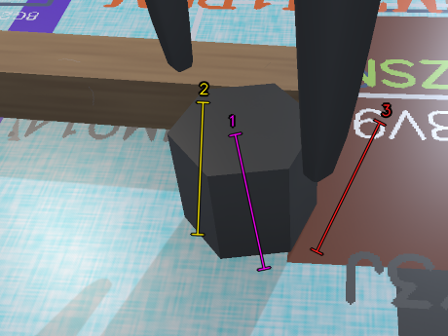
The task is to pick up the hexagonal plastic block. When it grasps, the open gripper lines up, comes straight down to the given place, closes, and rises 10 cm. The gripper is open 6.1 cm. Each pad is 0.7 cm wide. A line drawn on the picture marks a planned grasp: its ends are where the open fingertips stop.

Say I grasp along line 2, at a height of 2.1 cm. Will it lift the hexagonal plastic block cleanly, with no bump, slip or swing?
No.
